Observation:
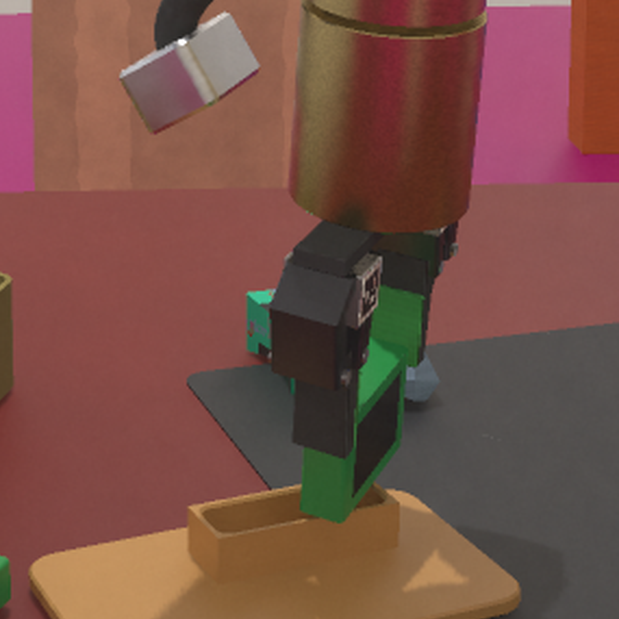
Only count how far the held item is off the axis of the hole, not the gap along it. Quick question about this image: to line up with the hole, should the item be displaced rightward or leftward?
It should be displaced leftward.
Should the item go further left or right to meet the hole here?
left
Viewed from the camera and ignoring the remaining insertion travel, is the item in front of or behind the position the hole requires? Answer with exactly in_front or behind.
behind
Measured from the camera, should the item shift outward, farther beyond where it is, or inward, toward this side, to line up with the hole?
Inward
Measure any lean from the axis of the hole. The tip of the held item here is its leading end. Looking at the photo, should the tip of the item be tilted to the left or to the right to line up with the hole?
To the right.
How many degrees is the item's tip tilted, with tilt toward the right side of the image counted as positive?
-3°
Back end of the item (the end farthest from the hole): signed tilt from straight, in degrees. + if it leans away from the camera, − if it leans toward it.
-6°
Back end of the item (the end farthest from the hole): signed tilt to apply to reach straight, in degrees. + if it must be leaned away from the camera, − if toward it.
6°
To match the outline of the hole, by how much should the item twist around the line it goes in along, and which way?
Clockwise, 41°.
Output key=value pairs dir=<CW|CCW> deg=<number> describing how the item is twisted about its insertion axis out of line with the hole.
dir=CCW deg=41
